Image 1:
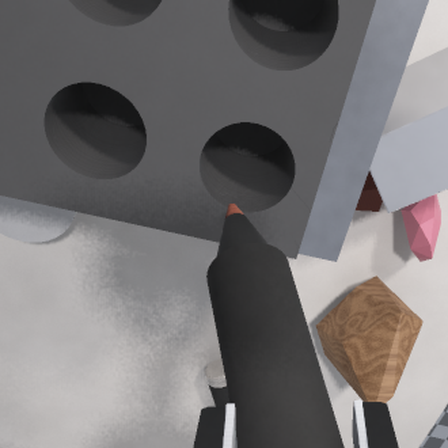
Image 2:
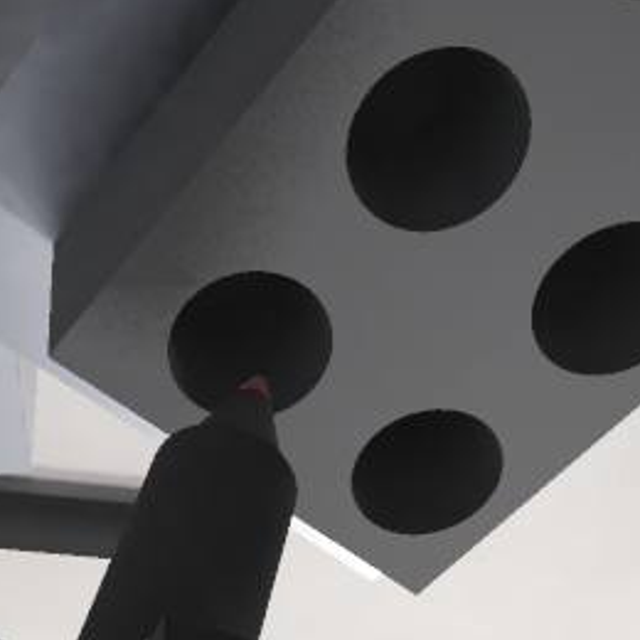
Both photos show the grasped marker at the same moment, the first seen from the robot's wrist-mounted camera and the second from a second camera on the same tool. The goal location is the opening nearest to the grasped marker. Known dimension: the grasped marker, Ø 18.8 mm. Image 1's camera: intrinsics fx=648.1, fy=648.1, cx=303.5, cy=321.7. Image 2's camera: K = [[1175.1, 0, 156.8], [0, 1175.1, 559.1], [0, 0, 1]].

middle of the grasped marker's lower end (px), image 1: (231, 206)
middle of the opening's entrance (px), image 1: (247, 169)
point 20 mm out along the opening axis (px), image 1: (244, 204)
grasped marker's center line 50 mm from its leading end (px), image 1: (272, 369)
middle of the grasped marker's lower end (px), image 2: (259, 381)
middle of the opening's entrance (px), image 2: (250, 348)
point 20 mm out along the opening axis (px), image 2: (265, 418)
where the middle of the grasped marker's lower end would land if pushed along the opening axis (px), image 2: (246, 325)
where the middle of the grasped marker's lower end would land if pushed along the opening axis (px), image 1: (235, 177)
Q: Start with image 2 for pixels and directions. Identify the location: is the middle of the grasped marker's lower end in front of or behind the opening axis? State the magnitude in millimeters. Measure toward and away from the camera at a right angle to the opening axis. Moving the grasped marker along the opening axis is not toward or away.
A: in front, 4 mm
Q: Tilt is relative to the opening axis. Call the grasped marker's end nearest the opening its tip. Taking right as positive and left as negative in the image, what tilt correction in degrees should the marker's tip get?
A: -18.3°
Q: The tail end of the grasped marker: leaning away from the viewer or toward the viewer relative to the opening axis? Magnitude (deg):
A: away, 0.6 degrees
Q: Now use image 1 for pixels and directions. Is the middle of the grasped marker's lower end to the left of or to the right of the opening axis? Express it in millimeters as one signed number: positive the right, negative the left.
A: -3
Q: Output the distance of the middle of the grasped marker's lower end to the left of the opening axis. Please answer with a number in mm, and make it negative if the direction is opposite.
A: 3
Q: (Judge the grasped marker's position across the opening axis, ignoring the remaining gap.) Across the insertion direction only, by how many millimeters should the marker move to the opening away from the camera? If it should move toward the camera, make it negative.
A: -3 mm
